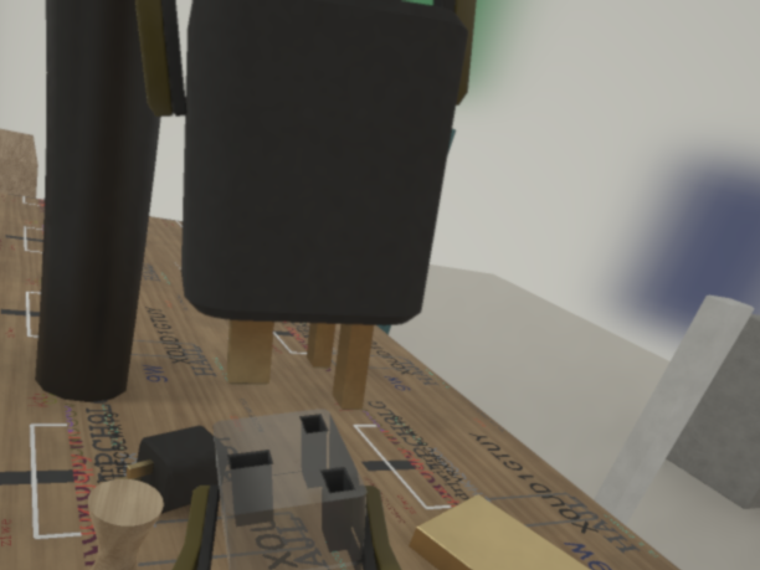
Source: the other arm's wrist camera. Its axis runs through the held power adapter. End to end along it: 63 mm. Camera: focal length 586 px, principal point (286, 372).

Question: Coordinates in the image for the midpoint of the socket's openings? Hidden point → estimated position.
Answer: (283, 455)

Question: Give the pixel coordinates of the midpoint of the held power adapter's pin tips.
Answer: (285, 381)

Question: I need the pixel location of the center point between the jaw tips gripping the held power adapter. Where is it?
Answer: (312, 110)

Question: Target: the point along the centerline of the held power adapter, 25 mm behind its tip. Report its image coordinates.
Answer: (296, 255)

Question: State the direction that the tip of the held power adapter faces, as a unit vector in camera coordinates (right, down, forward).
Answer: [-0.09, 0.94, 0.34]

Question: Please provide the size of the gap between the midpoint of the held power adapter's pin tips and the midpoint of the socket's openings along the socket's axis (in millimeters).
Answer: 21.6

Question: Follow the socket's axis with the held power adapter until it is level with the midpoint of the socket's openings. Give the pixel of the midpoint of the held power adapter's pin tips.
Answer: (287, 469)

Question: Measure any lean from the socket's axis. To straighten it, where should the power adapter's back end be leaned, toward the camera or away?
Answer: It should be leaned toward the camera.

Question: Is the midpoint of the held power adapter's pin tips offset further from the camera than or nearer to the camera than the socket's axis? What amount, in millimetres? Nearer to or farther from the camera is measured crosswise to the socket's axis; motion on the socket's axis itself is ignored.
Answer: 5.3 mm nearer

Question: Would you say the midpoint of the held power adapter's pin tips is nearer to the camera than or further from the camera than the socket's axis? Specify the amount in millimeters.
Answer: 5.3 mm nearer

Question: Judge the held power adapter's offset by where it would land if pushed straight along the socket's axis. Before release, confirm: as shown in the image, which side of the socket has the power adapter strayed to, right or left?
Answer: Right

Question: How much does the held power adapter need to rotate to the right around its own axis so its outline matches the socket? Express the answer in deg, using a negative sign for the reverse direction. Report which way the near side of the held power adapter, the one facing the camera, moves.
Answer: 0
